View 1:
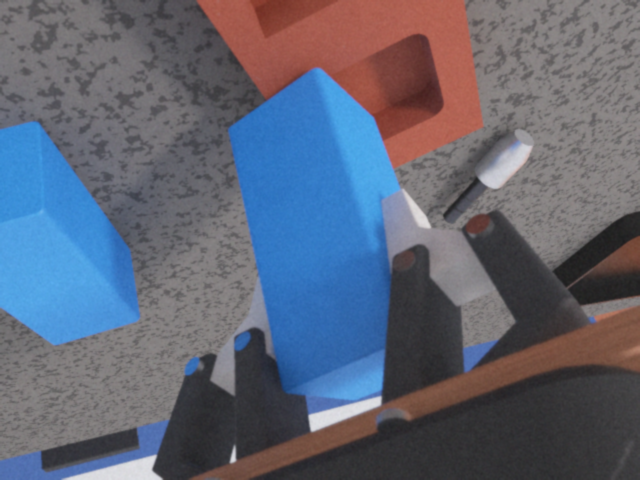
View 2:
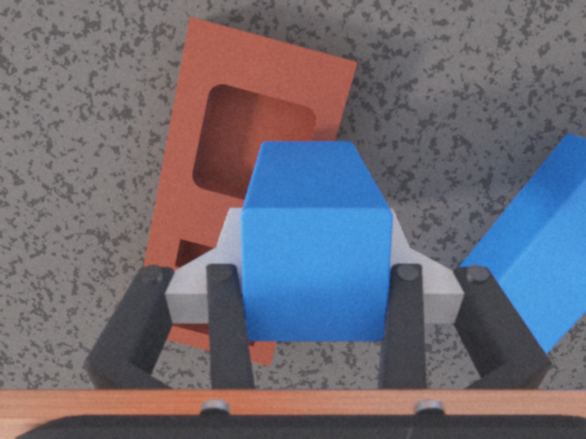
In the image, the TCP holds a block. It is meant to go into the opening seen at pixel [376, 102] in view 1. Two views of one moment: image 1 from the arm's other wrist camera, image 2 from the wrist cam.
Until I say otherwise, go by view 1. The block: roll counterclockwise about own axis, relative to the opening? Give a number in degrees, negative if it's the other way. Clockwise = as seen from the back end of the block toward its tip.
15
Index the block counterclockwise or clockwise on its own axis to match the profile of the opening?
clockwise
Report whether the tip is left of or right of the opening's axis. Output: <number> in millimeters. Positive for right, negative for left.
-21
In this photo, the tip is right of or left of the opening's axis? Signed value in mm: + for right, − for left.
-21
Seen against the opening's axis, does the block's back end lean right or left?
left
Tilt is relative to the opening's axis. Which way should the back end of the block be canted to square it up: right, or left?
It should be canted right.
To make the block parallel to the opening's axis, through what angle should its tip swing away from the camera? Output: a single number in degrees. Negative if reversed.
0
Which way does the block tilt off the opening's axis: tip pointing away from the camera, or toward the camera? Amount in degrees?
0°
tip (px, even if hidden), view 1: [303, 123]
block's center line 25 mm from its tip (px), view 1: [325, 200]
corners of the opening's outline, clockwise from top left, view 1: [295, 92], [425, 27], [446, 110], [338, 162]
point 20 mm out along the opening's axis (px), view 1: [403, 157]
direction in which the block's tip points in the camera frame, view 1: [-0.24, -0.85, 0.48]
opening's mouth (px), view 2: [252, 148]
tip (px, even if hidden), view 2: [307, 185]
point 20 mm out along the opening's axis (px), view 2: [243, 161]
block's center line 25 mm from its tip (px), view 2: [309, 209]
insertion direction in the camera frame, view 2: [0.06, -0.30, 0.95]
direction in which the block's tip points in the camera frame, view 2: [0.00, -0.32, 0.95]
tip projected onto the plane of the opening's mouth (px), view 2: [307, 184]
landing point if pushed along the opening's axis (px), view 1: [302, 120]
